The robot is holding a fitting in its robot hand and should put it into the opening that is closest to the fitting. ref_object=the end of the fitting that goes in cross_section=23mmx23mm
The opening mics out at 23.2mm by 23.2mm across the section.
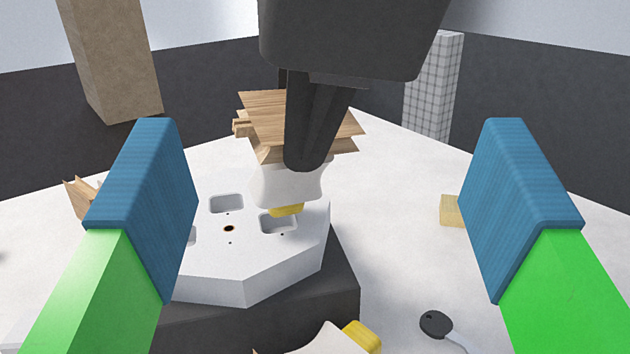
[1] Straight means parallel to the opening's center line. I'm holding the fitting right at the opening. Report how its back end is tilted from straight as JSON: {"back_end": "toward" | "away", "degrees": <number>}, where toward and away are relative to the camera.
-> {"back_end": "toward", "degrees": 18}
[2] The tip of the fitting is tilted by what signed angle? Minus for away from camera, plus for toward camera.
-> -18°
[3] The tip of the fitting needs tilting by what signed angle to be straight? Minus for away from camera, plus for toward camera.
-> +18°
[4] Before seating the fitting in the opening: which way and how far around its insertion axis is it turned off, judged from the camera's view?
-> counterclockwise 11°
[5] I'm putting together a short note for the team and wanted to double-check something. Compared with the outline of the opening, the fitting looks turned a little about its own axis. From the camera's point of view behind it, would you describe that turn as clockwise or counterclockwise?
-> Counterclockwise
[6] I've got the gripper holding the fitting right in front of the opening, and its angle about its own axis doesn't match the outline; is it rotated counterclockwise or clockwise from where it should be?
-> It's rotated 11° counterclockwise from where it should be.
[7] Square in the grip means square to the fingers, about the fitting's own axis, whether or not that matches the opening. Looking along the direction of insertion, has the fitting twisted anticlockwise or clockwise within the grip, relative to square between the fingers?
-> anticlockwise
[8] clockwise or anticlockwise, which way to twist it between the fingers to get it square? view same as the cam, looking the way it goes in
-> clockwise
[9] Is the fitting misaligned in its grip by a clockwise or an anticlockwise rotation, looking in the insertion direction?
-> Anticlockwise
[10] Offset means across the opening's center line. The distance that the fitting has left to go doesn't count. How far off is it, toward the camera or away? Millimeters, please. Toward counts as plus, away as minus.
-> -3 mm
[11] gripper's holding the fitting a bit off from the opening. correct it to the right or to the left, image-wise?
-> to the left
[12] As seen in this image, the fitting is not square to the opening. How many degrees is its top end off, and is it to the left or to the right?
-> 11 degrees, to the right
